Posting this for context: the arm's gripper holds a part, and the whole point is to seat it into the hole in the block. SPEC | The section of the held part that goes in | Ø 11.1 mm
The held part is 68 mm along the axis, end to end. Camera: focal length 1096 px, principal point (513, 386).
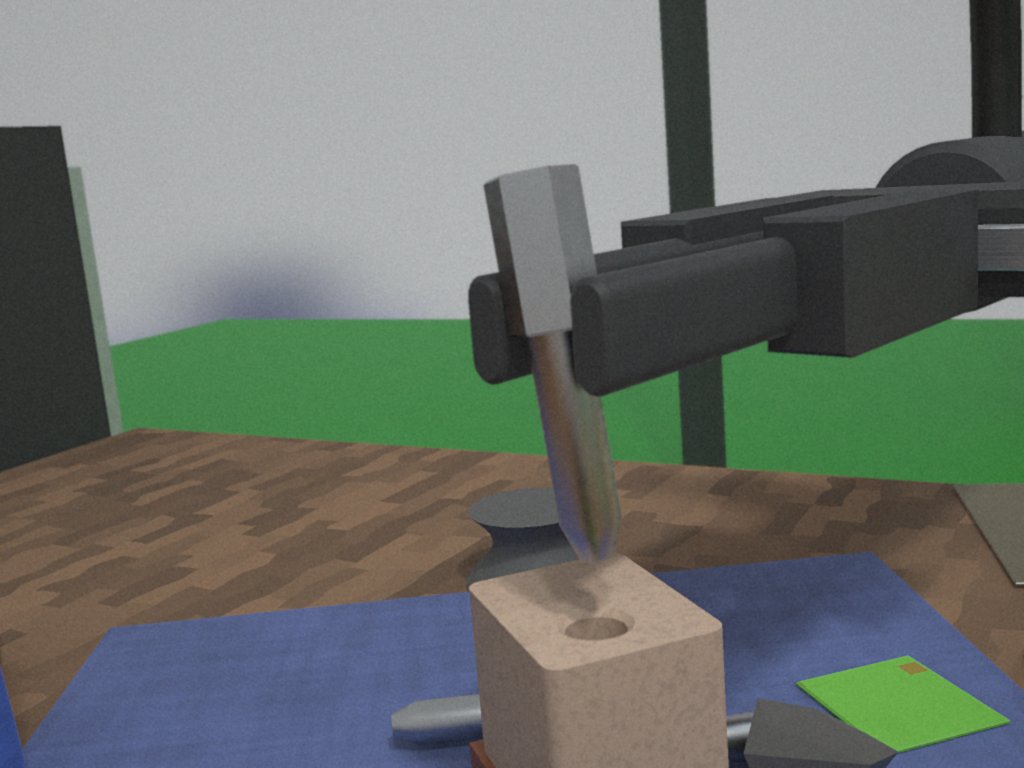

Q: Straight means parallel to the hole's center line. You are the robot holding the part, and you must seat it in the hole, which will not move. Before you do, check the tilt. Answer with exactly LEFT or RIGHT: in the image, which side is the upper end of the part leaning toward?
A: LEFT
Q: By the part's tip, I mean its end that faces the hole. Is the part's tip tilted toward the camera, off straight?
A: Yes.
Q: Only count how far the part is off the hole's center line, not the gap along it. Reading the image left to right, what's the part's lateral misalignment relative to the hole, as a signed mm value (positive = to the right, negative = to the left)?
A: +1.0 mm
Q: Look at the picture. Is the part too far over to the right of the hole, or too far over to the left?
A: right
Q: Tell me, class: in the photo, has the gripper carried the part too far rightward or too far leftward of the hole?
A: It has carried it too far rightward.
